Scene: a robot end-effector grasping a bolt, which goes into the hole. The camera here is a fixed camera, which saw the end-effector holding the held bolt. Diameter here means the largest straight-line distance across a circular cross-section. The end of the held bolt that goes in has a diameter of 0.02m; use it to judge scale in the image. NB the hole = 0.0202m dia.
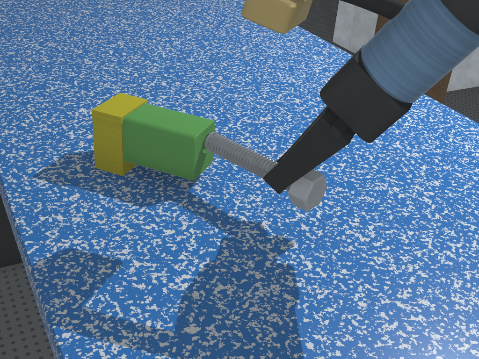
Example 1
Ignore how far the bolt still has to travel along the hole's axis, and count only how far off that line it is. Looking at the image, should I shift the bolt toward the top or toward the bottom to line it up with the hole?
Shift it toward the bottom of the image.
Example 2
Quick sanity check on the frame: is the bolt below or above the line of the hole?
Above
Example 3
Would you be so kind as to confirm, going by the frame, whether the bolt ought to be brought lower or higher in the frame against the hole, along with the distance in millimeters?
Lower, 4 mm
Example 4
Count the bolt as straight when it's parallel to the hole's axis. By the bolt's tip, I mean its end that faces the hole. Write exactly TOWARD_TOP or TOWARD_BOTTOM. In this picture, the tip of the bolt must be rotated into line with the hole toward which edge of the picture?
TOWARD_BOTTOM
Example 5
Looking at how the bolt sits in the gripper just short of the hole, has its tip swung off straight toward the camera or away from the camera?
Its tip has swung 16° away from the camera.
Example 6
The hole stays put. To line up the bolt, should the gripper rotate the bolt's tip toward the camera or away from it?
Rotate the tip 16° toward the camera.
